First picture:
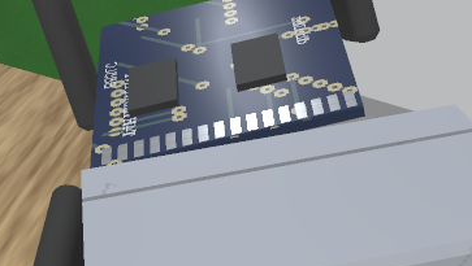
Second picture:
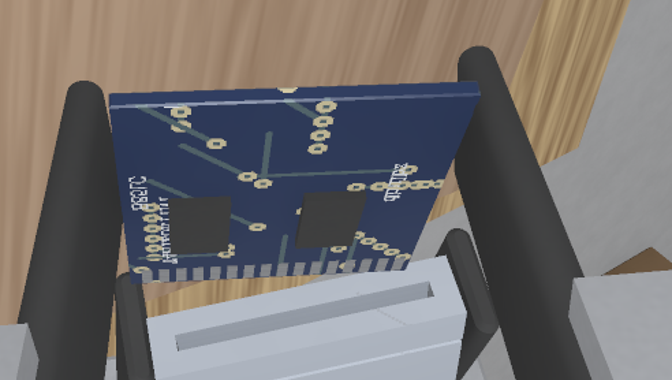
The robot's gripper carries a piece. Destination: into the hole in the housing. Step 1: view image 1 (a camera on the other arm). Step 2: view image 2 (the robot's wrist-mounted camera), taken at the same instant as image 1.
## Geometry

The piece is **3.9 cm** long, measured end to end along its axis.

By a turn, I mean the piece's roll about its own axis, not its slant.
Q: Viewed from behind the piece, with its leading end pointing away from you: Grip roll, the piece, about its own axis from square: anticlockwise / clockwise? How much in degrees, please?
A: 1° anticlockwise
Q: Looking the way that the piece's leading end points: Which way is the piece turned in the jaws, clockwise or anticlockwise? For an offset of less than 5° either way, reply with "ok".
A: ok
